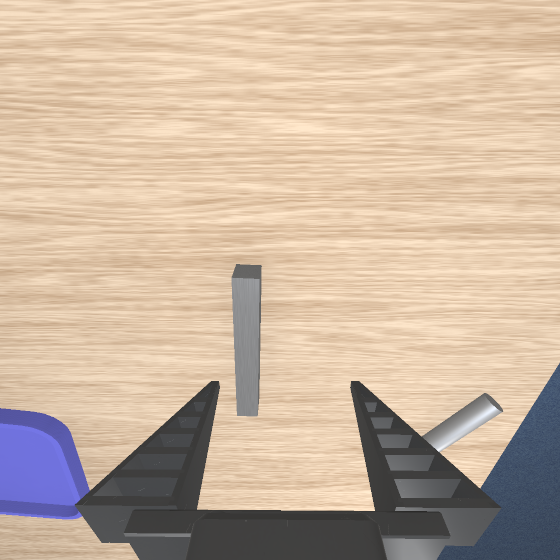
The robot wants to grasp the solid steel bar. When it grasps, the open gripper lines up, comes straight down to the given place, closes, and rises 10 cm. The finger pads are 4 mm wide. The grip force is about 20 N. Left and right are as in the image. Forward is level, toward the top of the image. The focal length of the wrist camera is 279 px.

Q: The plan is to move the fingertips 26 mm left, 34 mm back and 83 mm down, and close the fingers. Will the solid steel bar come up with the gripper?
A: Yes

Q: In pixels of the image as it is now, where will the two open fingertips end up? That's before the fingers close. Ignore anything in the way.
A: [212, 329] and [289, 329]

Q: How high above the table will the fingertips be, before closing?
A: 8 mm

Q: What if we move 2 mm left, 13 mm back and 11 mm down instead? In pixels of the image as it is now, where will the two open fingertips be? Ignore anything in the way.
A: [221, 385] and [338, 385]

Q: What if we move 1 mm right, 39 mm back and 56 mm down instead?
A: [241, 359] and [327, 359]

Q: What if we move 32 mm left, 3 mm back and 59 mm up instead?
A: [69, 556] and [281, 558]

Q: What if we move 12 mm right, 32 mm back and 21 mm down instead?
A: [252, 394] and [356, 394]

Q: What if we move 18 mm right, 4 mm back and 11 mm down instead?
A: [260, 372] and [381, 372]

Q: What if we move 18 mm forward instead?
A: [215, 355] and [355, 355]

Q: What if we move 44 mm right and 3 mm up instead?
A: [314, 390] and [449, 391]

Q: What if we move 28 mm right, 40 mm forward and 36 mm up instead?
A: [278, 387] and [495, 387]
